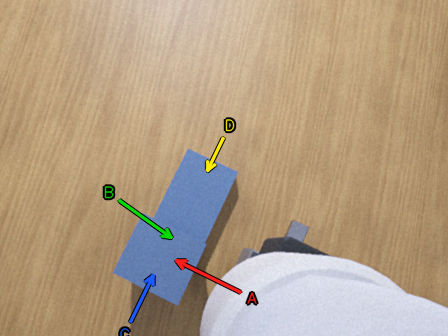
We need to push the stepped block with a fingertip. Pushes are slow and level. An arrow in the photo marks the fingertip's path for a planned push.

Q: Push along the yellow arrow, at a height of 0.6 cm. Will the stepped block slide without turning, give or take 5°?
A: Yes

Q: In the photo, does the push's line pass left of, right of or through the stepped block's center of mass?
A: Through it

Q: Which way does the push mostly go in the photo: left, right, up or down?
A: down

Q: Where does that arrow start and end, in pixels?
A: From [223, 138] to [207, 170]
